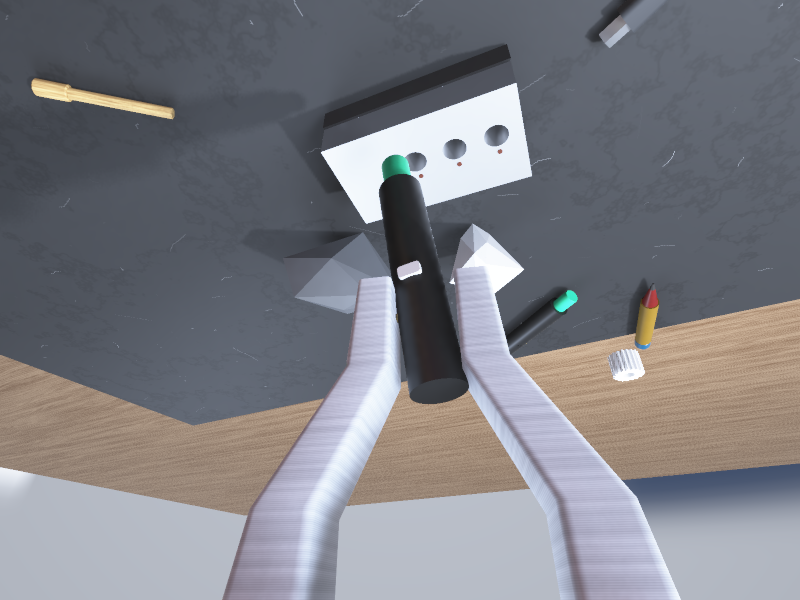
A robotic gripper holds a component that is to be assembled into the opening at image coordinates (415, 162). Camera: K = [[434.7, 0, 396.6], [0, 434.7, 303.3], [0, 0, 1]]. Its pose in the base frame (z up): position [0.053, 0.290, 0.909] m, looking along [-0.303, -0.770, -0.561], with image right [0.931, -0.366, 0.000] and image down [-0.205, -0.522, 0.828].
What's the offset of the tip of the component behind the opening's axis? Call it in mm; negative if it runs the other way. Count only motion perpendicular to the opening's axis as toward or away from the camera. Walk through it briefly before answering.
Tip at (394, 165), opening at (415, 162)
Gap along the axis ≈ 27.0 mm
Pushed straight in, it lands at (395, 120)
Its miss has a component of 41.7 px toward the viewer
Scale that way ≈ 2.12 px/mm
Offset = 41.7 / 2.12 = 19.7 mm
=> -19.7
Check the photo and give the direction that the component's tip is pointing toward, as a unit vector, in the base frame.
[-0.13, 0.02, -0.99]
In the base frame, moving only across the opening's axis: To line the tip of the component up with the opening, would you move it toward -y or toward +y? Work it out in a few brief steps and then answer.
Move to the right ≈ 7.9 mm, along [0.94, -0.34, 0.00]
Move away from the viewer ≈ 19.7 mm, along [-0.34, -0.94, 0.00]
y: 7.9 × -0.34 + 19.7 × -0.94 = -21.2 mm
=> -y
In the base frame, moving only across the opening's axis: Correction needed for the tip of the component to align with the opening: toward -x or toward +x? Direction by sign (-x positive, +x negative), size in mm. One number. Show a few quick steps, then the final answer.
Move to the right ≈ 7.9 mm, along [0.94, -0.34, 0.00]
Move away from the viewer ≈ 19.7 mm, along [-0.34, -0.94, 0.00]
x: 7.9 × 0.94 + 19.7 × -0.34 = 0.7 mm
=> -0.7
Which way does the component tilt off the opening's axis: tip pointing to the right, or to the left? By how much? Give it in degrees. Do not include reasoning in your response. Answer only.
7° left
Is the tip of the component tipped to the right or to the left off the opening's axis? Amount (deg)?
7° left
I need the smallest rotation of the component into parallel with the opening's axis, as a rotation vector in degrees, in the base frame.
[-1, -7, 0]
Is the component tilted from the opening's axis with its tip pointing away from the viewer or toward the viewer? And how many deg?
1° away
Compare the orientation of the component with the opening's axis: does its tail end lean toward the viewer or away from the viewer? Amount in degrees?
1° toward
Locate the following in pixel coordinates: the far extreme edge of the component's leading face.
(395, 176)
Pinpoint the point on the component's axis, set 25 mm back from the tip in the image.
(404, 214)
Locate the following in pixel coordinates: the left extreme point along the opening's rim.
(403, 162)
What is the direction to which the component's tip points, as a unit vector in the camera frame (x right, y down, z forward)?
[-0.13, -0.81, 0.58]
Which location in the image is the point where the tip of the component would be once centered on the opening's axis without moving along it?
(416, 206)
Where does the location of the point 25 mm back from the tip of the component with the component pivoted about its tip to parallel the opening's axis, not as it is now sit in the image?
(394, 215)
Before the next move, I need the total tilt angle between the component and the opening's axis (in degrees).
7
